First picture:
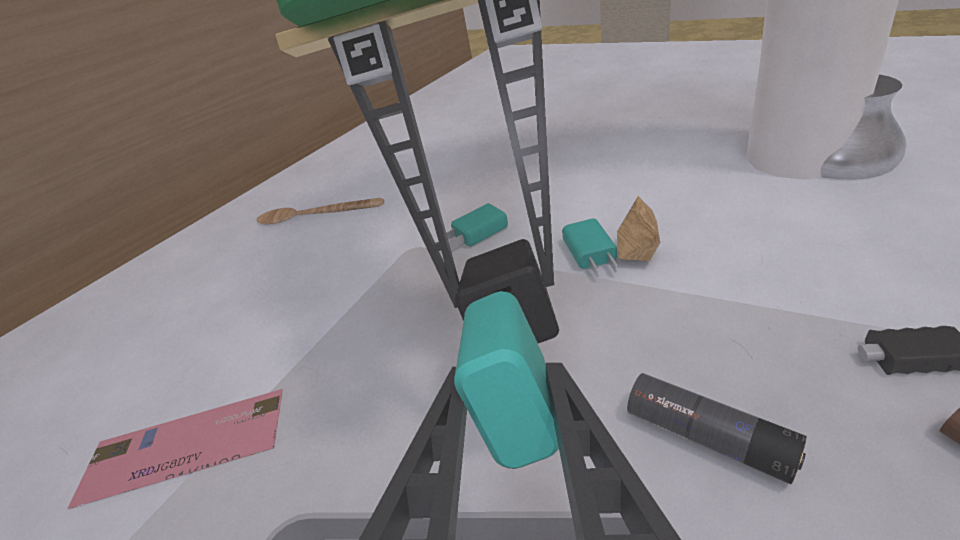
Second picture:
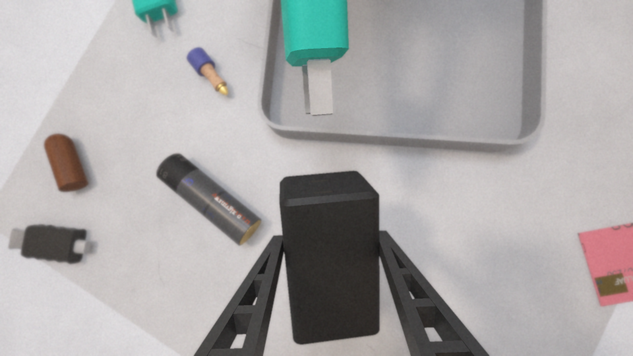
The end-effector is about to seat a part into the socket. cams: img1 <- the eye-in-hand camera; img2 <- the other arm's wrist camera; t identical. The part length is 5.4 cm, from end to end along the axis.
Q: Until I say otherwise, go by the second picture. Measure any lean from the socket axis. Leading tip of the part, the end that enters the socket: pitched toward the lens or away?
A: Toward the lens
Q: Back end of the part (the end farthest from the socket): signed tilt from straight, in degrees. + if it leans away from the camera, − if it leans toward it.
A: 2°
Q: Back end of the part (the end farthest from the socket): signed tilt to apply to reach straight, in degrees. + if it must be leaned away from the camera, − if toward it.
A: -2°
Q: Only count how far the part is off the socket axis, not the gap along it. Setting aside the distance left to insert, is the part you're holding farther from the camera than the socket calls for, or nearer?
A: Nearer
